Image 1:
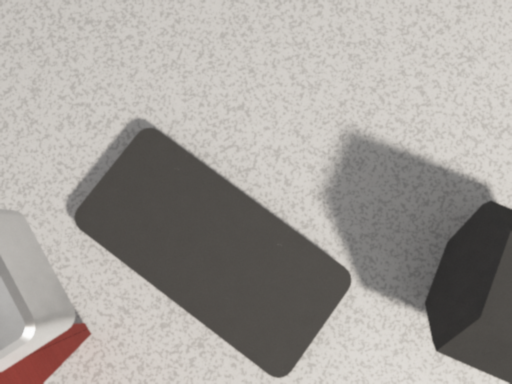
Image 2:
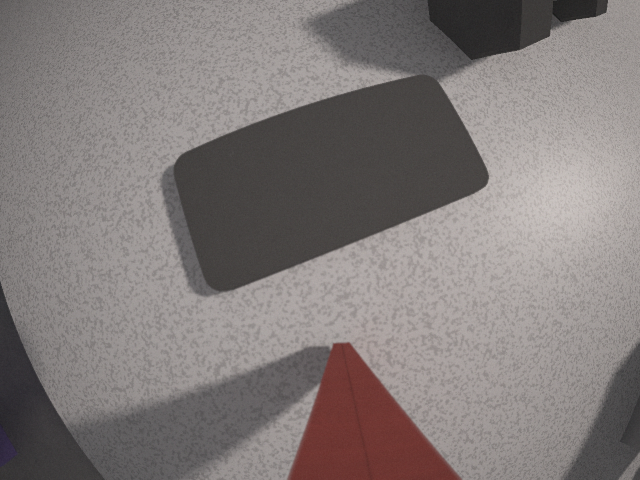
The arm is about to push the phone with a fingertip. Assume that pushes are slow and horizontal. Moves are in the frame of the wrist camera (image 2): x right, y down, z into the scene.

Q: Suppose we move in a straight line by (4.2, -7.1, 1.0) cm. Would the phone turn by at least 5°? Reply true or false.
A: true

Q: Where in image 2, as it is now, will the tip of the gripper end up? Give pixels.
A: (431, 184)

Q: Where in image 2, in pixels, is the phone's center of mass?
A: (335, 168)

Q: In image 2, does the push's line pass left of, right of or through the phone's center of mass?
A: Right of it
